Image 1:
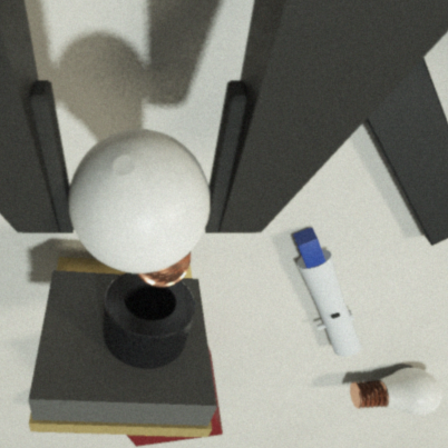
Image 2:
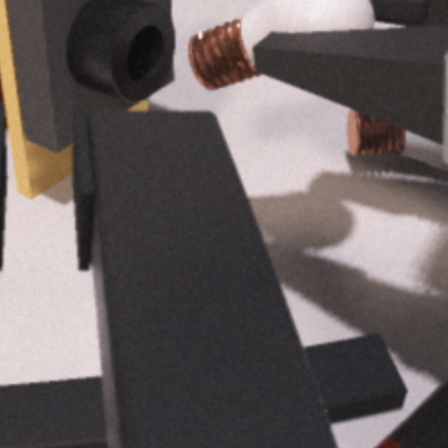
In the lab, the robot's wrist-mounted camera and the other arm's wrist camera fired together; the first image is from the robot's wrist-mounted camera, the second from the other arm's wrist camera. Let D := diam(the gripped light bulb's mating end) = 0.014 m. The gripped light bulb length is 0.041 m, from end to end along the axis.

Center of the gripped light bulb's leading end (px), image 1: (162, 260)
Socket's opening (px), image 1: (150, 300)
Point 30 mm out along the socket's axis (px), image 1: (164, 210)
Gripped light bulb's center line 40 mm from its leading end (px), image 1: (125, 169)
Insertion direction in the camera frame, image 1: [-0.09, 0.67, 0.73]
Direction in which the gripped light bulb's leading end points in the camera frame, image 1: [0.19, 0.26, 0.95]
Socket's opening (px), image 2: (146, 54)
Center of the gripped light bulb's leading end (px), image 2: (203, 62)
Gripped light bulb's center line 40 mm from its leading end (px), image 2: (365, 7)
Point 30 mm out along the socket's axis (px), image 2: (250, 85)
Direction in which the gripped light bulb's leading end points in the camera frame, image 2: [-0.76, 0.27, 0.59]
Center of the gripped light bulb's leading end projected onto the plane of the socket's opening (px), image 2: (143, 45)
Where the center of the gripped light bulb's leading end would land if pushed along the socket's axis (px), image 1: (153, 307)

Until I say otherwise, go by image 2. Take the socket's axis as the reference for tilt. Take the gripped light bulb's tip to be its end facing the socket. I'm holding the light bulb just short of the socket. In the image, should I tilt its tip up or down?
Up

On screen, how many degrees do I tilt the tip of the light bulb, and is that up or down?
31°, up

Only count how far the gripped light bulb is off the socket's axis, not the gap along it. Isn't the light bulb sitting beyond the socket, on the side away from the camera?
No

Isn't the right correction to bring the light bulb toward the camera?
No

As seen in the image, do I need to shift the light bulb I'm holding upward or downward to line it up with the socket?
downward

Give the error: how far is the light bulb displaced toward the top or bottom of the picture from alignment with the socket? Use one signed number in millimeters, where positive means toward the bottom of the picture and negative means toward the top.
-1.8 mm

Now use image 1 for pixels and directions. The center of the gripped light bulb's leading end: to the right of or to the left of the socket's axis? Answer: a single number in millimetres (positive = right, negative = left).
1.3

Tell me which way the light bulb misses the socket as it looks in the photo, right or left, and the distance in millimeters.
Right, 1.3 millimeters
